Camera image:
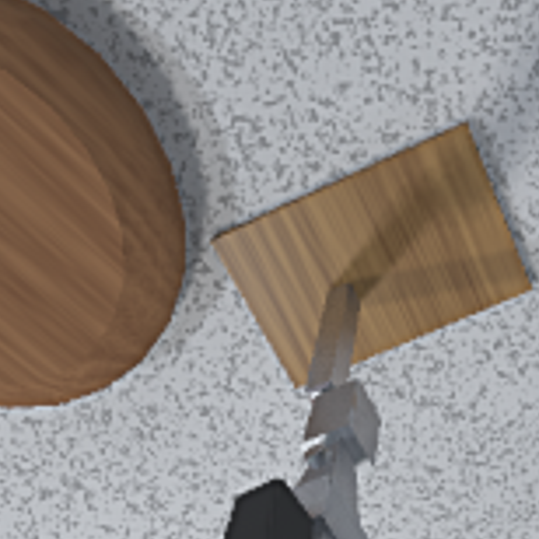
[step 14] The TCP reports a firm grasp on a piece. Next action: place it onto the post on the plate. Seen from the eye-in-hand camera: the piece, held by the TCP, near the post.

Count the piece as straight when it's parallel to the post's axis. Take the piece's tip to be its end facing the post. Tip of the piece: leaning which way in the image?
Right

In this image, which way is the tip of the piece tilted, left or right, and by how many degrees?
Right, 2 degrees

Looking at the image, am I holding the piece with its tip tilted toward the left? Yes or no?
No

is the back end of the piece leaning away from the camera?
no

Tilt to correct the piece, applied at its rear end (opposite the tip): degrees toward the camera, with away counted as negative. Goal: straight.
-2°

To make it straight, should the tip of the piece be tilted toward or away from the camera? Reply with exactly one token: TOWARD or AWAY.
TOWARD

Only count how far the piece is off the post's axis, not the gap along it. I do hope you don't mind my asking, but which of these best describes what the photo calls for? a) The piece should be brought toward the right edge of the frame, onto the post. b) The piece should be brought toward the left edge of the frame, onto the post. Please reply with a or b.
b

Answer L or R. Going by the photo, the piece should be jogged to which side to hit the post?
L
